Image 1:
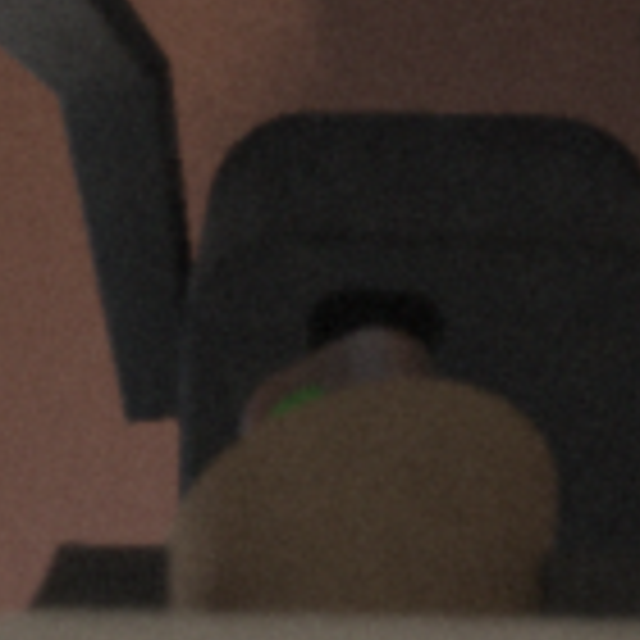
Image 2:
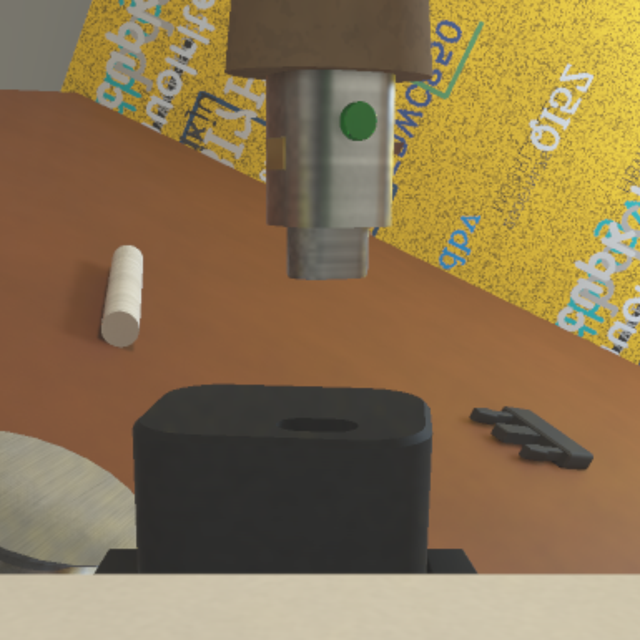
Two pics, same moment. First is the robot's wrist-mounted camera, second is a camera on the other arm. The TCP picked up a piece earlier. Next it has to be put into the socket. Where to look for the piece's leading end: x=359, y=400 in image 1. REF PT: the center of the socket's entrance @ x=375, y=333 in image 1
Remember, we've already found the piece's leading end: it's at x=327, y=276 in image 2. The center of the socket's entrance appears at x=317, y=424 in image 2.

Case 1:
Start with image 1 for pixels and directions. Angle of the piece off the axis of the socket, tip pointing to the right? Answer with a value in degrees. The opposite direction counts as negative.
0

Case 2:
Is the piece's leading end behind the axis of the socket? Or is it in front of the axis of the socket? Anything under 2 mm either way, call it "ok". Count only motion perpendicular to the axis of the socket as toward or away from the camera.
ok

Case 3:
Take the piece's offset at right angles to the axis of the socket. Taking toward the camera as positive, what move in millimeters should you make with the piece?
-1.3 mm

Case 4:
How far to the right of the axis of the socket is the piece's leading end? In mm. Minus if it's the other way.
-0.9

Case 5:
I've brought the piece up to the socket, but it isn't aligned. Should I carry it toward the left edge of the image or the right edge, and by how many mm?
The right edge, 0.9 mm

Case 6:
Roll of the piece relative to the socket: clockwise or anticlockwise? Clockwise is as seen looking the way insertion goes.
Anticlockwise

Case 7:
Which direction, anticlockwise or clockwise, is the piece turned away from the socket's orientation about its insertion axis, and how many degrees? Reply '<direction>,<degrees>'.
anticlockwise,32

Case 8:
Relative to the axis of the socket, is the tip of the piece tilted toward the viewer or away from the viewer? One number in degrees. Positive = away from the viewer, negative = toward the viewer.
-1
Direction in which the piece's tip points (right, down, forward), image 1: [0.00, -0.26, 0.97]
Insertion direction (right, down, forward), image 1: [0.00, -0.25, 0.97]
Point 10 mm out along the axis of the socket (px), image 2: x=318, y=331
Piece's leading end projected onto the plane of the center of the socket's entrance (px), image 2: x=325, y=428
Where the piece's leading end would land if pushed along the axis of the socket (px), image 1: x=360, y=312
